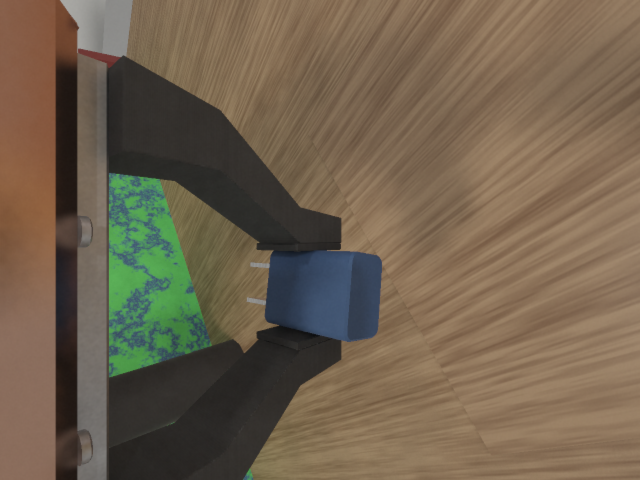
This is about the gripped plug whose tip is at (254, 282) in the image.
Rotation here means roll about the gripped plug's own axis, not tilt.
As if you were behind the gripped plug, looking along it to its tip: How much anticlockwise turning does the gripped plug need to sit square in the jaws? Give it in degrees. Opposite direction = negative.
7
